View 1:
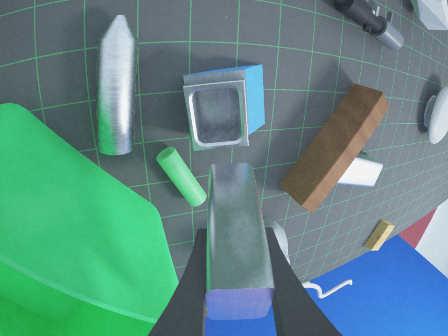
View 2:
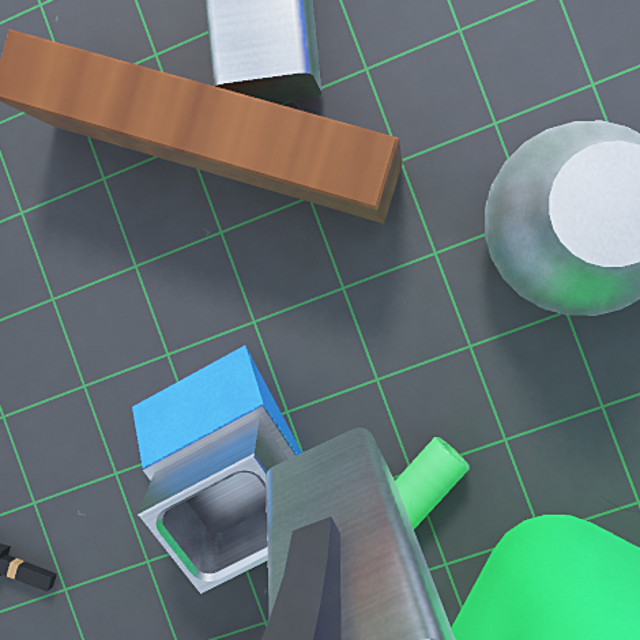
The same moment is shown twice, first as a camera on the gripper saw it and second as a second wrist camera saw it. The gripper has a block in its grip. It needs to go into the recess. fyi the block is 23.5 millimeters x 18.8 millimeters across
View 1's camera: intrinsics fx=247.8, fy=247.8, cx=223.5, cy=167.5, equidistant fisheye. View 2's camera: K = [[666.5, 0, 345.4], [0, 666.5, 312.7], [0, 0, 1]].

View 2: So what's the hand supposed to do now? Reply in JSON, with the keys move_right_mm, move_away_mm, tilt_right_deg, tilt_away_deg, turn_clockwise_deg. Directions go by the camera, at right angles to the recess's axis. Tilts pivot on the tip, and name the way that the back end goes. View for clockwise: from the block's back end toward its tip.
{"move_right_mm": -22.0, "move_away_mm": 18.9, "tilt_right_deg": -4, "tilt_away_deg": 3, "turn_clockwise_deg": -5}
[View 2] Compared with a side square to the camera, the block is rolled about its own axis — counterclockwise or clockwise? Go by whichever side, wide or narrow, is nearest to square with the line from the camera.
counterclockwise
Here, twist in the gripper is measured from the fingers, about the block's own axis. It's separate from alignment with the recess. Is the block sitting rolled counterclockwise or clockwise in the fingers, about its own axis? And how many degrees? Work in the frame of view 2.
0°
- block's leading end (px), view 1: (230, 184)
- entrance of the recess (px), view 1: (217, 117)
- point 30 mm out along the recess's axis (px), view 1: (216, 147)
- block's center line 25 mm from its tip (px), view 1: (233, 226)
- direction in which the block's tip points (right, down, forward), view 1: [-0.02, -0.57, 0.82]
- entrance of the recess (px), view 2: (226, 527)
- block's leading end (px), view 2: (332, 484)
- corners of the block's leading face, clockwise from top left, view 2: (260, 472), (366, 422), (401, 495), (300, 542)
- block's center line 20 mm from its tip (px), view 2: (344, 543)
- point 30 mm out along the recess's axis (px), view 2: (207, 629)
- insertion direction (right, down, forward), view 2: [-0.05, -0.32, 0.95]
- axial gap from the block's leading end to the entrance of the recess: 10 mm
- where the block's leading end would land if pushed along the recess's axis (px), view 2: (331, 459)
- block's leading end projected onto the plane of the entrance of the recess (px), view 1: (230, 173)
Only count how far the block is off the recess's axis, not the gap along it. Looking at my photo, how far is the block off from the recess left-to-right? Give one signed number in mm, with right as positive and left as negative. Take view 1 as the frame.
+5 mm
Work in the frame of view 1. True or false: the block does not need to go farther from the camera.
True
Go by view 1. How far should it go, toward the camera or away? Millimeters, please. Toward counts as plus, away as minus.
+29 mm
